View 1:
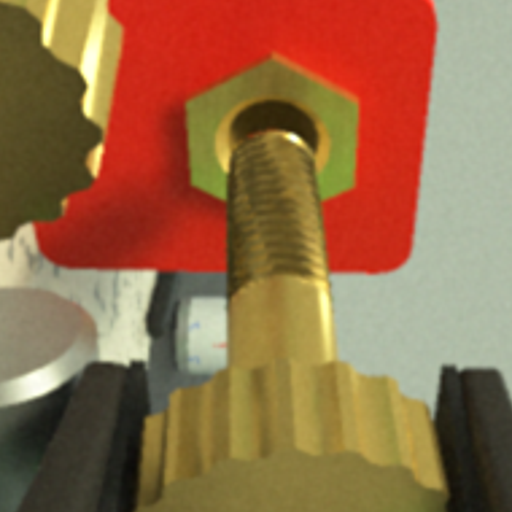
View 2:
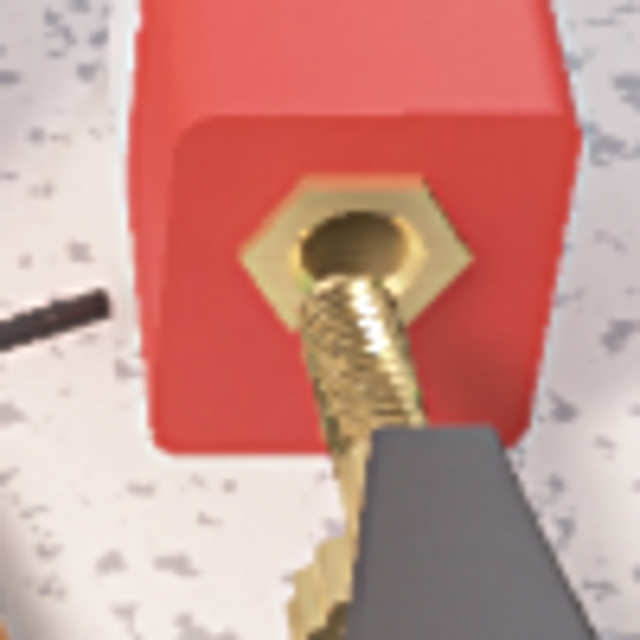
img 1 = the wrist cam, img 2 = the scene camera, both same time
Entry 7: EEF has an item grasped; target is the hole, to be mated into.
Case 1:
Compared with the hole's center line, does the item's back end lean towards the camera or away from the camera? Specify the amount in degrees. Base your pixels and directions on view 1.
Away, 3°
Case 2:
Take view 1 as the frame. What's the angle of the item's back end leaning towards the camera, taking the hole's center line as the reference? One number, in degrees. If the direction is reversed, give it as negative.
-3
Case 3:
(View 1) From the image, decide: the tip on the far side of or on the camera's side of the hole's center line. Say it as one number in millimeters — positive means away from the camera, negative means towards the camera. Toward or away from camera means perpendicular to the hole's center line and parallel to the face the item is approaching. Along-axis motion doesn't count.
-2.7
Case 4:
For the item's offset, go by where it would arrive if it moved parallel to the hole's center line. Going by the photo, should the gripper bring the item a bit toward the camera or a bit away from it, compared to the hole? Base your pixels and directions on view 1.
A bit away from the camera, 2.7 mm.
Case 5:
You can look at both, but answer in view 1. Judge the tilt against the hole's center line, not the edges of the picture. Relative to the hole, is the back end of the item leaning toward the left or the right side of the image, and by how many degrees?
Toward the right side, 4 degrees
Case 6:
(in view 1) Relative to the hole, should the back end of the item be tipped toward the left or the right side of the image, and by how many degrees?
Toward the left side, 4 degrees
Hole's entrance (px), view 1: (272, 145)
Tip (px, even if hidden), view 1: (271, 165)
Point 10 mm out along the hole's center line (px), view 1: (271, 175)
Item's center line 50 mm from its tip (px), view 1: (284, 386)
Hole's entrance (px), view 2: (356, 260)
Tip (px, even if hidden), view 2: (346, 308)
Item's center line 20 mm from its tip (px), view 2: (367, 396)
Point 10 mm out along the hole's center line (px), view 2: (363, 305)
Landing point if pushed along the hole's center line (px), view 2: (338, 259)
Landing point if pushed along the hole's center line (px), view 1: (273, 133)
